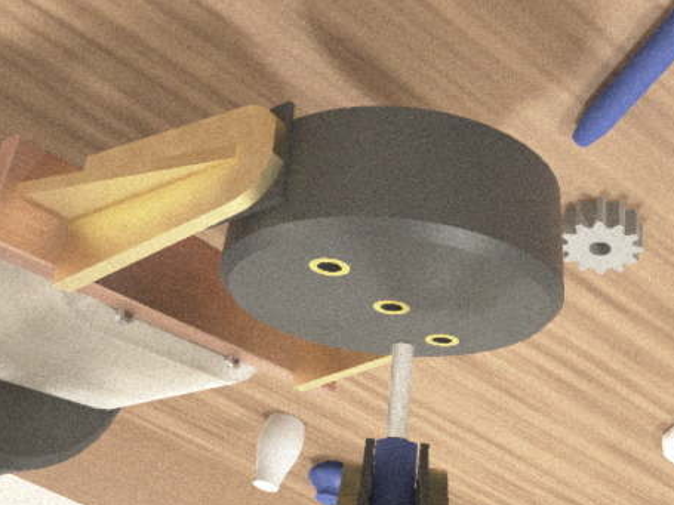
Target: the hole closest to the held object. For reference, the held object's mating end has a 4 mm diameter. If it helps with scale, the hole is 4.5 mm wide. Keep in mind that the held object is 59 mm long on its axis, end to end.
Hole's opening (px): (391, 307)
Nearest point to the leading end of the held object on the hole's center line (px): (388, 341)
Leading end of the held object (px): (403, 342)
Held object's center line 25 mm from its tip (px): (393, 484)
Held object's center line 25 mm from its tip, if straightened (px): (392, 483)
